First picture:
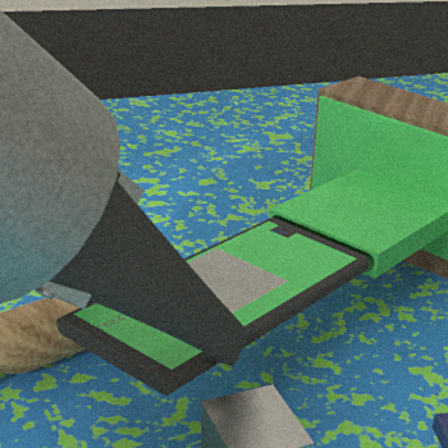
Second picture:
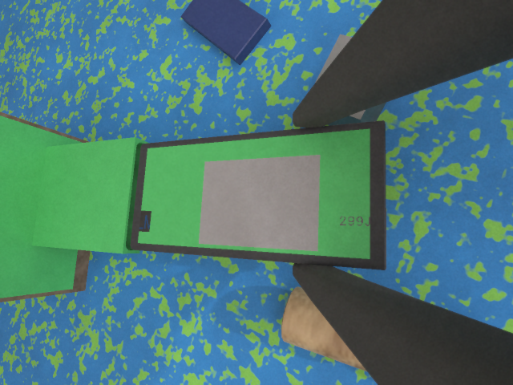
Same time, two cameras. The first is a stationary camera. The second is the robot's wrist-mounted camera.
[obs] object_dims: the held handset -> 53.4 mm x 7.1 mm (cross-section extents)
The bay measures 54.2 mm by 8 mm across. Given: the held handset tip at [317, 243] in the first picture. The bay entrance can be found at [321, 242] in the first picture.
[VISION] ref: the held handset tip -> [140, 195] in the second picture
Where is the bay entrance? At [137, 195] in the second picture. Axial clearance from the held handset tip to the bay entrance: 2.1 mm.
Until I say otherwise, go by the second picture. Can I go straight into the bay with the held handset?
Yes. It's lined up and straight, so guide it straight in.

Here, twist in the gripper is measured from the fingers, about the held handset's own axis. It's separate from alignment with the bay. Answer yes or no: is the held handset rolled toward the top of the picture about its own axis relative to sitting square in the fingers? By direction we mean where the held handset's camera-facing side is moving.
yes
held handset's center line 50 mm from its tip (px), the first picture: [239, 285]
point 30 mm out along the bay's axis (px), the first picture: [276, 266]
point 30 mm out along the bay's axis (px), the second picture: [186, 195]
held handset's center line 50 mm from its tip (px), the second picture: [227, 194]
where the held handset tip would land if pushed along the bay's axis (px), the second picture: [137, 195]
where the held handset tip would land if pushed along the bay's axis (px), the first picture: [320, 241]

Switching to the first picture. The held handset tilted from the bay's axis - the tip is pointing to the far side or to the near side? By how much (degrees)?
0.0 degrees
